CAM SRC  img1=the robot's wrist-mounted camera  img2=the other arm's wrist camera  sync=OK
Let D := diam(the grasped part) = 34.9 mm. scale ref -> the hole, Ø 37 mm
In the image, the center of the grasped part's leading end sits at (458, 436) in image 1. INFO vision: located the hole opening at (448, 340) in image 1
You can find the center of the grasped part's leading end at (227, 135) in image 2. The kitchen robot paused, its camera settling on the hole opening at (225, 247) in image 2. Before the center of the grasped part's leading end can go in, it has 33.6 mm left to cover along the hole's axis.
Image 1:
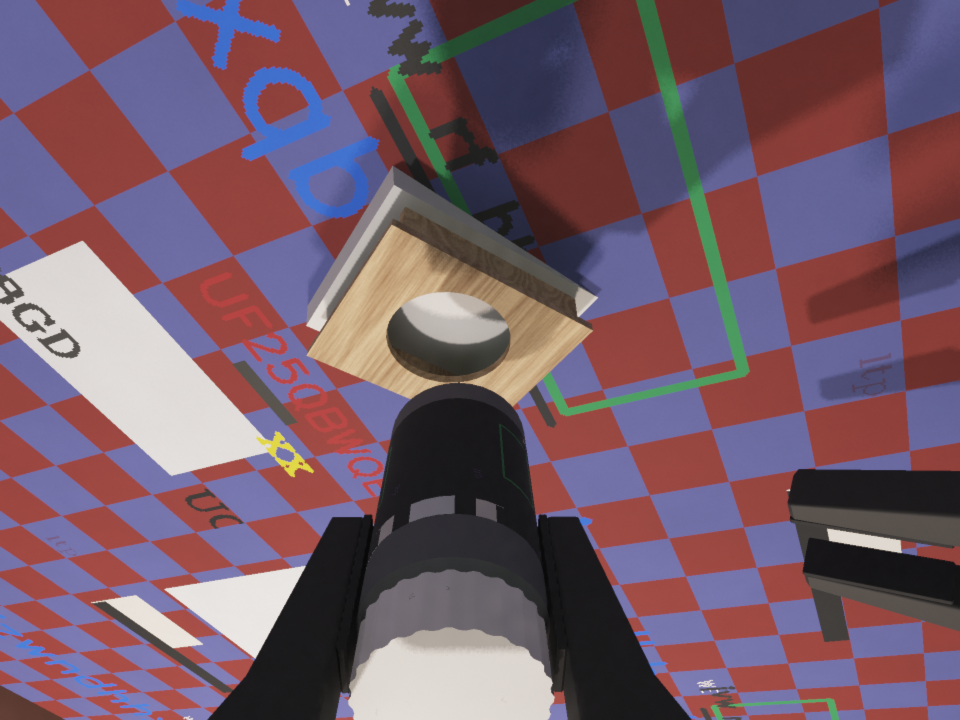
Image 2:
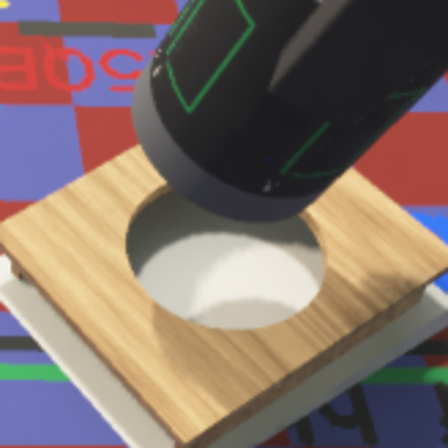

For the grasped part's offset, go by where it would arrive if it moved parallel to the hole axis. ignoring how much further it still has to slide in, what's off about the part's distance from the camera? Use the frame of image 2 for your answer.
it's too close
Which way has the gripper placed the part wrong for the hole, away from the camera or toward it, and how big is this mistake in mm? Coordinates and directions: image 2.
Toward the camera, 3.7 mm.
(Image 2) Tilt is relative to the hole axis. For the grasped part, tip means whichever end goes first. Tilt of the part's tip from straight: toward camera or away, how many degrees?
Away, 3.6°
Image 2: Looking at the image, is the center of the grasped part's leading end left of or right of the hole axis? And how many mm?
left, 3.7 mm
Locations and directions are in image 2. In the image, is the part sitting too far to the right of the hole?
No
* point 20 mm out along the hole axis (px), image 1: (445, 390)
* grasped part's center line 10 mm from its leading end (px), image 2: (255, 101)
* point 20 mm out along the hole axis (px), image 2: (241, 177)
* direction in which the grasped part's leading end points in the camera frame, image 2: [-0.22, 0.47, 0.86]
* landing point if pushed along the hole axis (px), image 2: (201, 258)
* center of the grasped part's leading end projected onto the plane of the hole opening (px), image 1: (462, 348)
